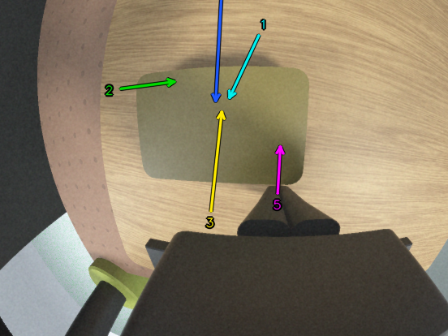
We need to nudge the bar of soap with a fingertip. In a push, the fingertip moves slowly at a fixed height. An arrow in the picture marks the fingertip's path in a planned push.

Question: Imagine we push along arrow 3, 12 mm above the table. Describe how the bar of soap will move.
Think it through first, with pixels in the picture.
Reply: The push goes from (211, 211) to (221, 112).
In the picture, it goes mostly up.
The center of mass is at (219, 123).
The push's line passes through the center of mass.
Pushing up, through the center of mass, slides it with almost no turn.
Answer: It slides along with almost no turn.
